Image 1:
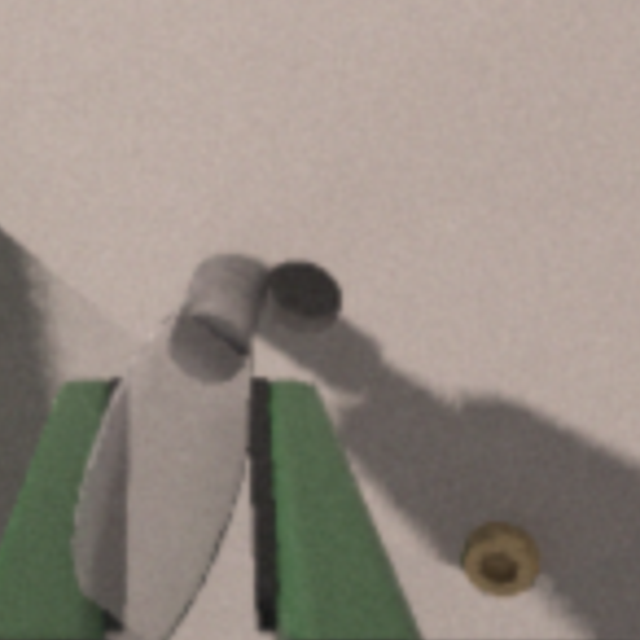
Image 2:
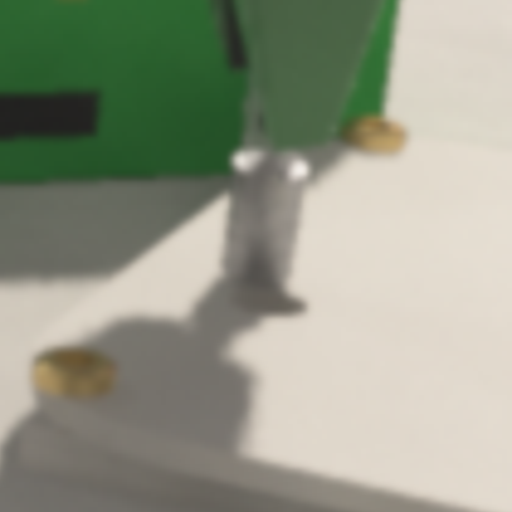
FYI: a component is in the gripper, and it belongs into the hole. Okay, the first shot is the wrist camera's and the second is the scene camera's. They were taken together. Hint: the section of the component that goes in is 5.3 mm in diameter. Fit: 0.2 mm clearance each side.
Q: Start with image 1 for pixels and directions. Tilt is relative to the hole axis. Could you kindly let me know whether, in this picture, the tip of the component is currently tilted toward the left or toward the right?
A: The tip is tilted toward the left.

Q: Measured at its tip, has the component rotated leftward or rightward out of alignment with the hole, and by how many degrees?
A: Leftward, 3°

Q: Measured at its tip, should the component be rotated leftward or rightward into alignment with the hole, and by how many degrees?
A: Rightward, 3°

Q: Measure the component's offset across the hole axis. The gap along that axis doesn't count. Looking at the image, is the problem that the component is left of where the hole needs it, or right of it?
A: It's left of it.
